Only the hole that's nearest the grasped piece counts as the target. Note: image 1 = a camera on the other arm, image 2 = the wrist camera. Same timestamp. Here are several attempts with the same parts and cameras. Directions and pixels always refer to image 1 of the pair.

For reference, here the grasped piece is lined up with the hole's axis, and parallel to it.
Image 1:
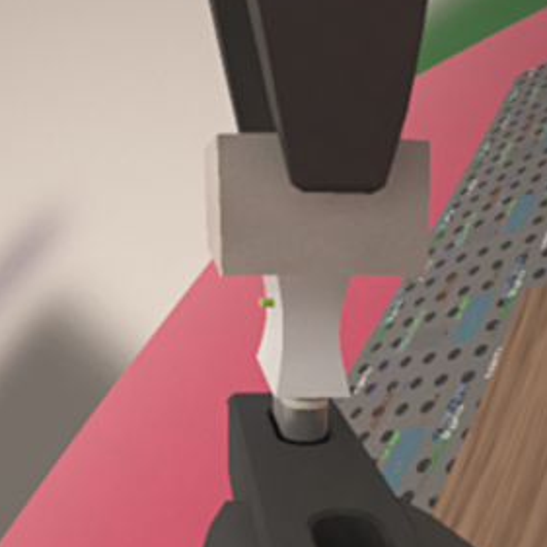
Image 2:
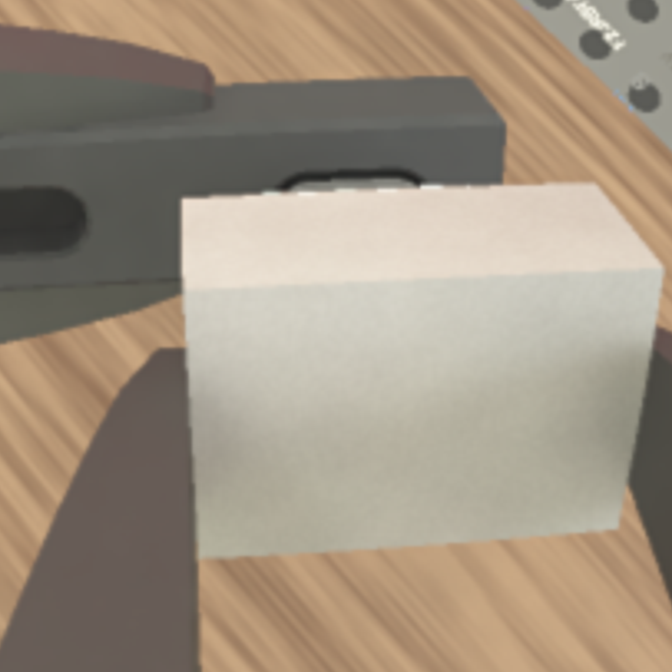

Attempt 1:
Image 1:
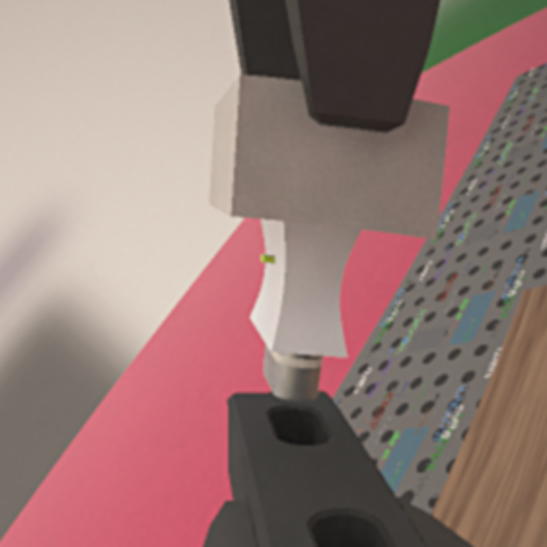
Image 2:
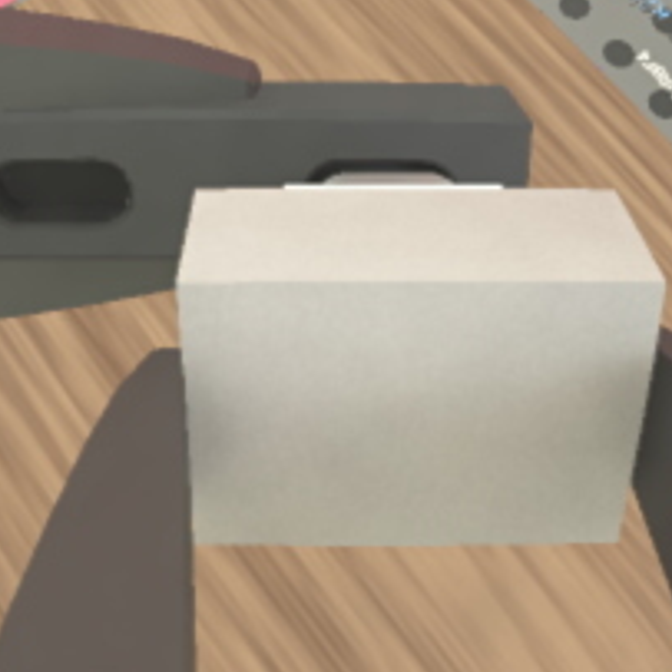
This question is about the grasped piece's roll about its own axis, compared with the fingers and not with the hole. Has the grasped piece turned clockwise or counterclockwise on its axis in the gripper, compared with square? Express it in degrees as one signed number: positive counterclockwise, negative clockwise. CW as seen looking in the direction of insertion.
+0.3
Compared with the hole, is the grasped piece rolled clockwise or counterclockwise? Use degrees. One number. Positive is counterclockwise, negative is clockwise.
+1.2
